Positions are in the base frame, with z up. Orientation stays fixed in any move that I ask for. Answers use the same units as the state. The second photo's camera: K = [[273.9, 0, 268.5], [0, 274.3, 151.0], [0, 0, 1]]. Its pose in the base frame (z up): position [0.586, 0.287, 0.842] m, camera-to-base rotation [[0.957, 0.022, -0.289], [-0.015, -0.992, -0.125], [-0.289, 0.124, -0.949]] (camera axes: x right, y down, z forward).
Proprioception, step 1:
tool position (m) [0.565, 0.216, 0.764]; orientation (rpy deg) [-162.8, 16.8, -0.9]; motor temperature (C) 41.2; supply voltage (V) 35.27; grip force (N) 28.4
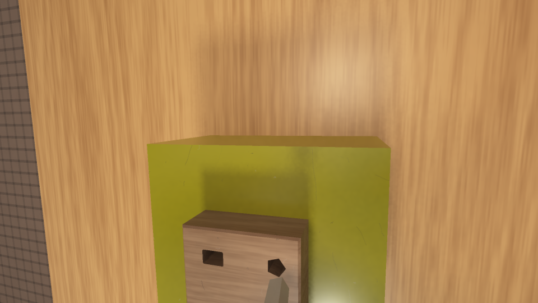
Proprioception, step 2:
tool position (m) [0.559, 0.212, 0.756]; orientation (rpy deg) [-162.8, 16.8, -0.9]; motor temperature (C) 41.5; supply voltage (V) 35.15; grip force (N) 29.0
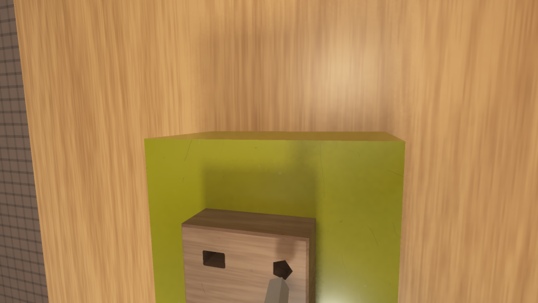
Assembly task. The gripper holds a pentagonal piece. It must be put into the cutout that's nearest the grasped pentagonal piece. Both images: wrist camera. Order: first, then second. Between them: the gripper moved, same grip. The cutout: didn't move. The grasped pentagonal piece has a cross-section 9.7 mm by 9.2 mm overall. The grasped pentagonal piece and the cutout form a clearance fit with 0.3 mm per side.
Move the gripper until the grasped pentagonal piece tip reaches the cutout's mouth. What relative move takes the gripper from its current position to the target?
[-0.001, 0.003, -0.010]

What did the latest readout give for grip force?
29.0 N

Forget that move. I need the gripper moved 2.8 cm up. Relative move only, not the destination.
[0.000, 0.000, 0.028]

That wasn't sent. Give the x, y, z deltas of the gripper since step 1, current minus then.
[-0.006, -0.004, -0.008]
